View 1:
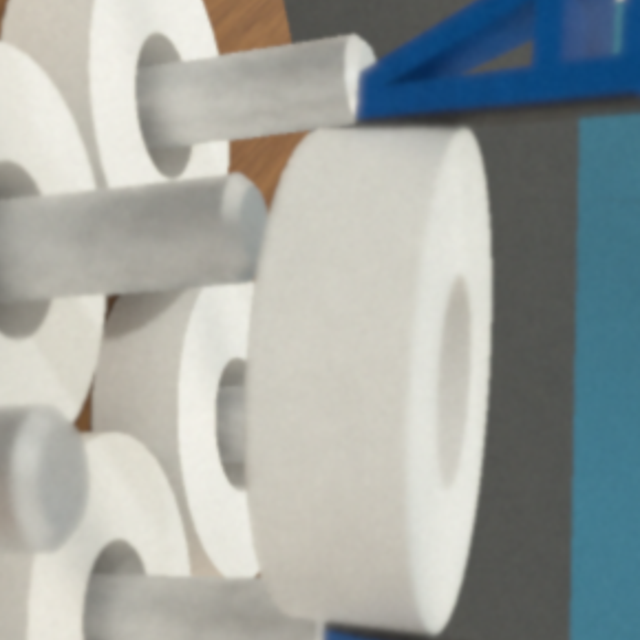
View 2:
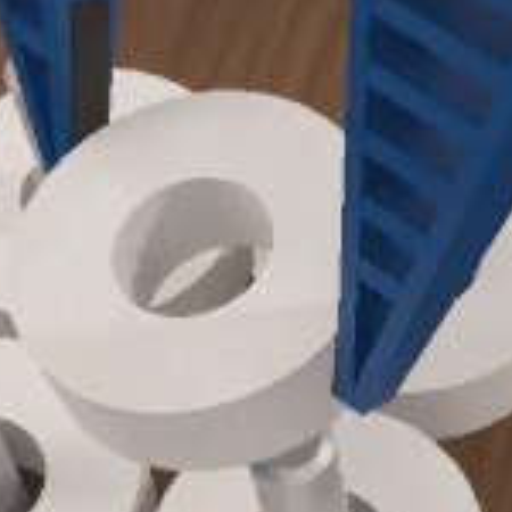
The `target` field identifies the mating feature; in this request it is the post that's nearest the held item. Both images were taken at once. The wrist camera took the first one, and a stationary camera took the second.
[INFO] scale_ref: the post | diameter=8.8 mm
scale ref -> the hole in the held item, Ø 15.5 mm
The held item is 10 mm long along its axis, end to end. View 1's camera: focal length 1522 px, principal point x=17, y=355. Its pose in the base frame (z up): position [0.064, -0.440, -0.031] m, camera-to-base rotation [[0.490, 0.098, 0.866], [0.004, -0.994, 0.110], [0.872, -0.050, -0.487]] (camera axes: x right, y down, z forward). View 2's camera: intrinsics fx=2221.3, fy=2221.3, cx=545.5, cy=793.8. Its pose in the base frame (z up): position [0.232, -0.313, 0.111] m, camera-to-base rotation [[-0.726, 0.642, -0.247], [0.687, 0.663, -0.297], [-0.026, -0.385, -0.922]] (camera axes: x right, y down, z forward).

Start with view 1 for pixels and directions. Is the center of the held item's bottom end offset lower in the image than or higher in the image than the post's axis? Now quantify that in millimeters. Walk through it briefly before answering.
Leading end at x=311, y=372, post at x=255, y=227
Gap along the axis ≈ 5.5 mm
Pushed straight on, it lands at x=241, y=376
Its miss has a component of 147.3 px down in the image
Scale that way ≈ 12.93 px/mm
Offset = 147.3 / 12.93 = 11.4 mm
Answer: lower, 11.4 mm
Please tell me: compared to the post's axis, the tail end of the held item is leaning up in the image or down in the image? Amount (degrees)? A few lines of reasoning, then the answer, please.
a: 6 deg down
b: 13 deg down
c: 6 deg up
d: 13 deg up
Leading end at x=311, y=372
10 mm back along its center line: x=449, y=381
If it were straight, that would be at x=447, y=366
The difference has a component of 15.4 px down in the image
At about 14.01 px/mm, that's 15.4 / 14.01 = 1.1 mm
Its tail end leans asin(1.1 / 10) = 6° that way, so its leading end points up in the image
Answer: a
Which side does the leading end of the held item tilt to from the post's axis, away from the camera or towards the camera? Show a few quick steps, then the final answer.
If it were straight, the held item would be seen about 72° from end-on
It's seen about 76° from end-on
Its tail end leans 76 - 72 = 4° away from the camera, so its leading end points towards the camera
Answer: towards
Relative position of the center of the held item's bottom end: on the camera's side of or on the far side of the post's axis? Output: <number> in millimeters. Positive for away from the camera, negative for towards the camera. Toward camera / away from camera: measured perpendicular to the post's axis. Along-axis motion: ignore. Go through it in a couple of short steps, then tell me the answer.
View 1: leading end at x=311, y=372, post at x=255, y=227
View 2: leading end at x=224, y=312, post at x=288, y=440
Let g be the gap along the axis, d the offset away from view 1's camera, and s the offset downward in view 1
s ≈ 11.4 mm
In view 1 it looks 3.2 mm out along the axis: 0.94 g + 0.34 d - 0.02 s = 3.2
In view 2 it looks -2.9 mm across the axis (right is positive): -0.79 d - 0.61 s = -2.9
Solving: g = 5.5 mm, d = -5.1 mm
Answer: -5.1
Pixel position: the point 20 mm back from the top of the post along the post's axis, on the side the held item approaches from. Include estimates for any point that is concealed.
x=517, y=202
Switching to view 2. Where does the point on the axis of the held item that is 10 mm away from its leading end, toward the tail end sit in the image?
x=193, y=248
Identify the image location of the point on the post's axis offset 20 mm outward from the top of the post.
x=258, y=319
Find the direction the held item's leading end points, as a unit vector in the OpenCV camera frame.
[0.16, 0.39, 0.91]
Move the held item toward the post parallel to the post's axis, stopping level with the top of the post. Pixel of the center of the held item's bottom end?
x=233, y=344
